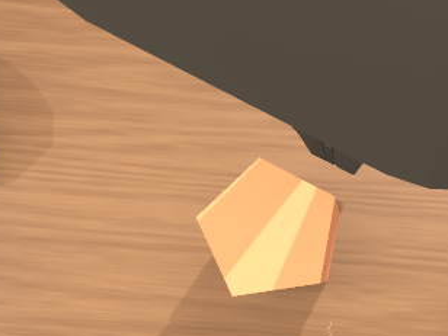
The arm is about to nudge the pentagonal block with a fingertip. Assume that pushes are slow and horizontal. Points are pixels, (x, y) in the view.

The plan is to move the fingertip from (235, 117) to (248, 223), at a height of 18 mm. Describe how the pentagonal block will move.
It slides, and turns counterclockwise by about 20° (seen from above).
